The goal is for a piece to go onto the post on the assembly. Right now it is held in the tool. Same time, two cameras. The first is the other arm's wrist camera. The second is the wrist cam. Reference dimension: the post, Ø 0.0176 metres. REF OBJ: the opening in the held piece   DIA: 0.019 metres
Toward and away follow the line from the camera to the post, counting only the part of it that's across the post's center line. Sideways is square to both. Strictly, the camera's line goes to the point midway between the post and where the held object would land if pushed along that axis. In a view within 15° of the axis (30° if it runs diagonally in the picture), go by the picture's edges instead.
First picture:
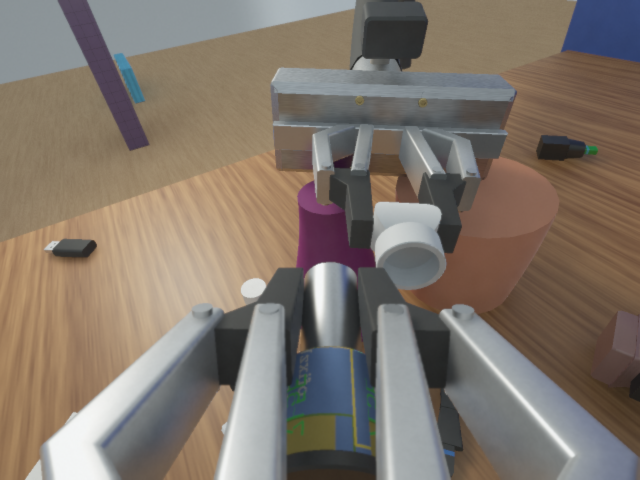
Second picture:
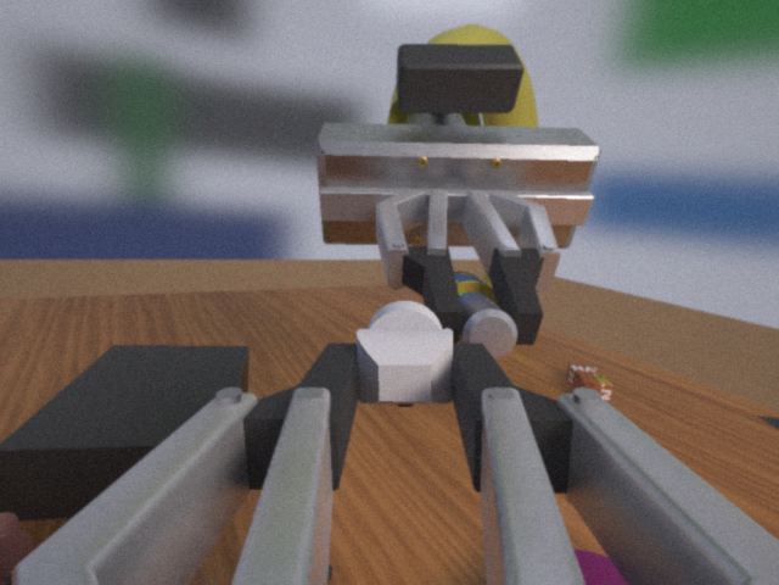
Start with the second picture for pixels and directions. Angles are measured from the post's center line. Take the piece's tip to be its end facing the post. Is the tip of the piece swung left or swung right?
It's swung right.
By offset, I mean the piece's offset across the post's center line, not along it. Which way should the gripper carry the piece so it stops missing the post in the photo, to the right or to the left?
It should carry it to the right.
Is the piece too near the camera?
Yes
